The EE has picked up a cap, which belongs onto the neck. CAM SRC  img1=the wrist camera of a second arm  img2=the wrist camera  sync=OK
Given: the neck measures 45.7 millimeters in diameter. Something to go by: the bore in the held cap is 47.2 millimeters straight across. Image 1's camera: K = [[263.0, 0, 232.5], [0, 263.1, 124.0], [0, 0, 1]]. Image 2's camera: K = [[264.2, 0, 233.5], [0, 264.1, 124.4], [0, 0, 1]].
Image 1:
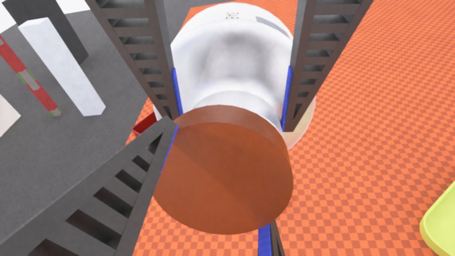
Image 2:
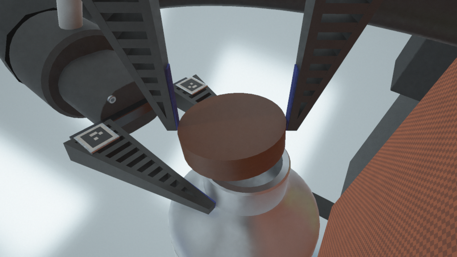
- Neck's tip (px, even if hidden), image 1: (232, 156)
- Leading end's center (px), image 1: (223, 163)
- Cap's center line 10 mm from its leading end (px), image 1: (220, 181)
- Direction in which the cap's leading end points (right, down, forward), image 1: [0.07, -0.49, 0.87]
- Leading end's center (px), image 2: (233, 141)
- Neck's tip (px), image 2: (245, 157)
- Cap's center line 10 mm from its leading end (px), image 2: (231, 125)
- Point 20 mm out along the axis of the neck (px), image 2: (247, 127)
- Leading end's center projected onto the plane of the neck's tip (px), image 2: (233, 156)
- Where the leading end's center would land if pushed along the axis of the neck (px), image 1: (224, 146)
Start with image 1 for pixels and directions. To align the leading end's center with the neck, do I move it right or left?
Right
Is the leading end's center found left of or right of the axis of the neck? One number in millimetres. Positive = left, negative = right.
3.6
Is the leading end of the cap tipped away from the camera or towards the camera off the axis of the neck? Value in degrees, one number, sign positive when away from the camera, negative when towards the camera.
4.5
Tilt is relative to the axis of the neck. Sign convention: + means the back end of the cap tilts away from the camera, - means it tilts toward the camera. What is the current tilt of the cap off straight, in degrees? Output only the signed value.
-4.5
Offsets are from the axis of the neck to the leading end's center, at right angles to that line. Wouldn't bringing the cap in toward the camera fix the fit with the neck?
No
